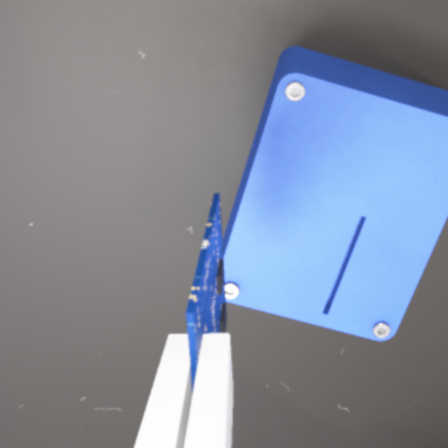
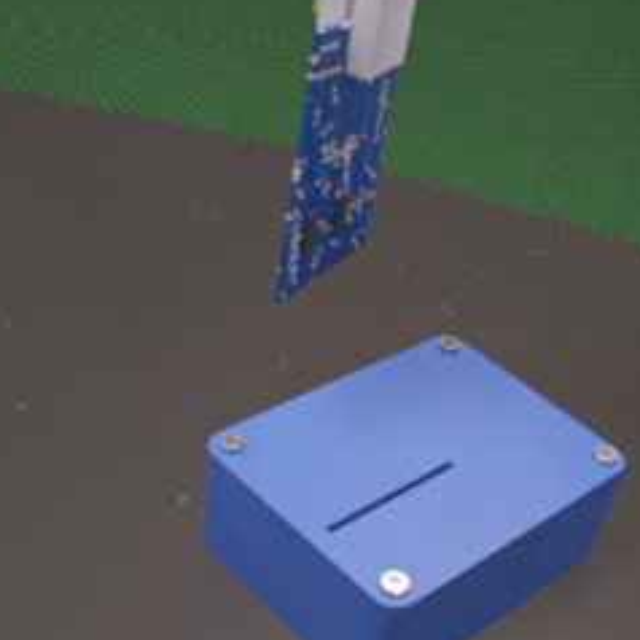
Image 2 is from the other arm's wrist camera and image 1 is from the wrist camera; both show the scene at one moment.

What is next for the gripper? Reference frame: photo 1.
Tilt the held component's back end 4 deg away from the camera, pivoting on its tip. Twist it 18 deg clockwise, as seen from its back end. Shift the held component 38.3 mm right and 23.4 mm away from the camera. Then push it straight in.
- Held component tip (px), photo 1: (220, 256)
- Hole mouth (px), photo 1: (343, 266)
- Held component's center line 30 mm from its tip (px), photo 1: (211, 312)
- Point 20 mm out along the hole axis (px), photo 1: (347, 300)
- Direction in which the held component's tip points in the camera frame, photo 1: [0.02, -0.35, 0.94]
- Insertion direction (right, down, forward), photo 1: [0.02, -0.41, 0.91]
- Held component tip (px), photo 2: (321, 272)
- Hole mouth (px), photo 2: (393, 495)
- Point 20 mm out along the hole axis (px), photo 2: (407, 427)
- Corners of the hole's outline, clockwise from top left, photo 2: (324, 528), (449, 460), (455, 465), (330, 533)
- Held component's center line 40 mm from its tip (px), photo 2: (348, 115)
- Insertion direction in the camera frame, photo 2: [-0.11, 0.73, 0.67]
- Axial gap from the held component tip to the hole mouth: 33.0 mm
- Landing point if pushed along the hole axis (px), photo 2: (306, 382)
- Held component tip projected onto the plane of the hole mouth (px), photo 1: (229, 204)
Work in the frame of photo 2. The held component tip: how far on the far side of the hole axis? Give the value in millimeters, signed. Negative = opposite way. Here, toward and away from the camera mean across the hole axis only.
+37.3
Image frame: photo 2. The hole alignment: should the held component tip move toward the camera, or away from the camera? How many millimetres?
Toward, 37.3 mm
